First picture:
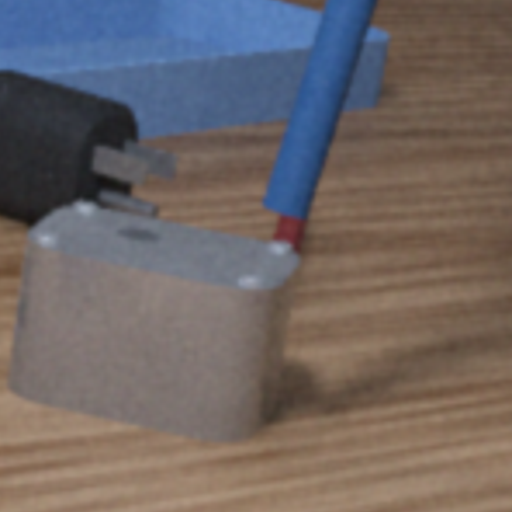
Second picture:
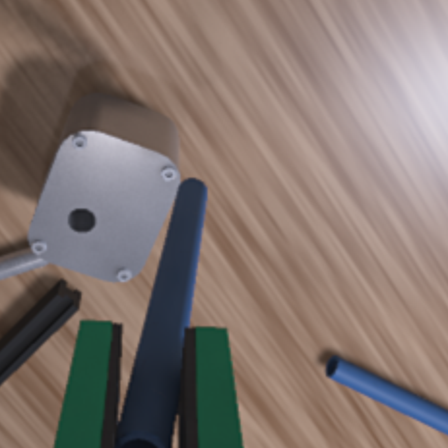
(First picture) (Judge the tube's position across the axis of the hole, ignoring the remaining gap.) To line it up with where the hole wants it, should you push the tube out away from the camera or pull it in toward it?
Push out

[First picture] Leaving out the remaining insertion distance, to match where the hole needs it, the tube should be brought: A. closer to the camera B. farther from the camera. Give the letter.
B

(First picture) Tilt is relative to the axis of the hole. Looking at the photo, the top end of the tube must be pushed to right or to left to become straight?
left

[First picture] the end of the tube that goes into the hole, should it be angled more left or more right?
right

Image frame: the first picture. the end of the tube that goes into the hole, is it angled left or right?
left

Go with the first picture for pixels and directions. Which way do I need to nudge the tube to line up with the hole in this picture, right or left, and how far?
Left, 28.7 mm

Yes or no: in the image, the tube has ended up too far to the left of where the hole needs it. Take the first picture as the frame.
No

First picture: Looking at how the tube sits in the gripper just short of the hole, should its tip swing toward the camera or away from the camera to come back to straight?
Its tip should swing 7° away from the camera.
